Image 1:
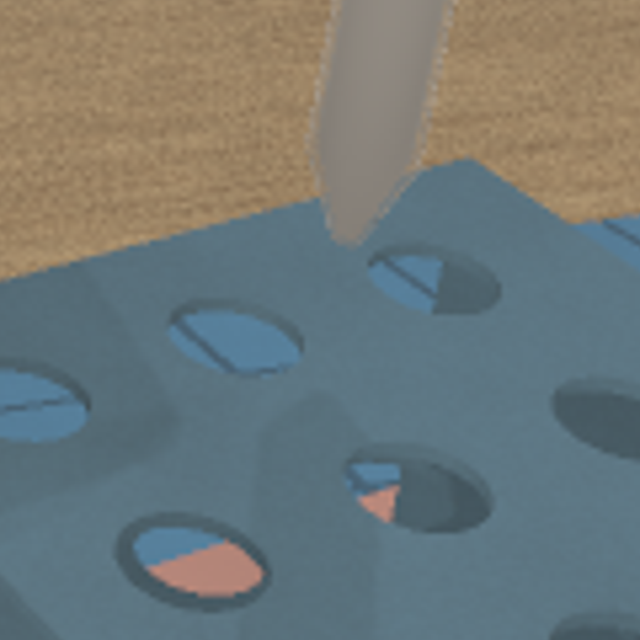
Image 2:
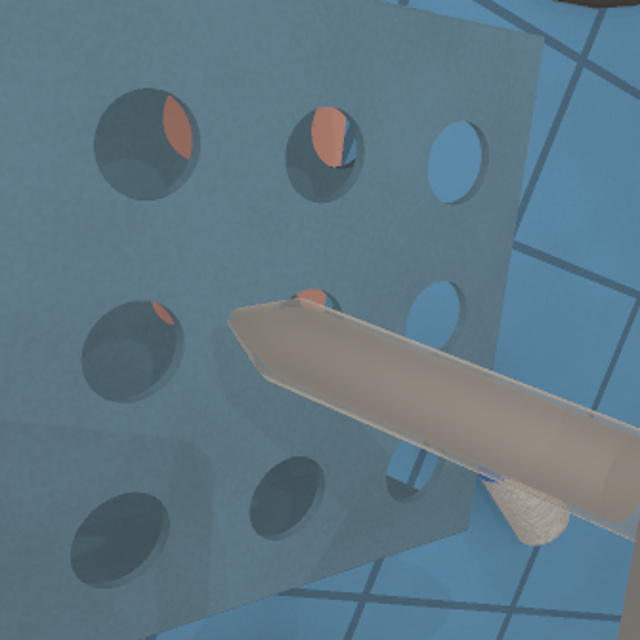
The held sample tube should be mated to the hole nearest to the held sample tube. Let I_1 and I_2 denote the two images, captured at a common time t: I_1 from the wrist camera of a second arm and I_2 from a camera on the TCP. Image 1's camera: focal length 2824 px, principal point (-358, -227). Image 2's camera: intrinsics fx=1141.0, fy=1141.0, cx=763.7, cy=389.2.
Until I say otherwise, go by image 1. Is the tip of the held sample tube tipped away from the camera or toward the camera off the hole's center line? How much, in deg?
Away, 1°
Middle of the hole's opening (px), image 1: (235, 335)
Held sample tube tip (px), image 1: (345, 239)
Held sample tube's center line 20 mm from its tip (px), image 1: (383, 50)
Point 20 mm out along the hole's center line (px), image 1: (266, 150)
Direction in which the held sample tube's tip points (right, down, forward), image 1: [-0.07, 0.91, 0.41]
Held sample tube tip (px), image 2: (237, 318)
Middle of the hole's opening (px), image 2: (135, 352)
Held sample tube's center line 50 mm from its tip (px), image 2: (577, 459)
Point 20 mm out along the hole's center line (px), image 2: (245, 404)
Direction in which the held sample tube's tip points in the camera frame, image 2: [-0.86, -0.30, 0.41]
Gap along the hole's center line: 11 mm
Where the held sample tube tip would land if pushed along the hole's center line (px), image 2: (175, 292)
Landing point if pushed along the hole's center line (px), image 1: (326, 344)
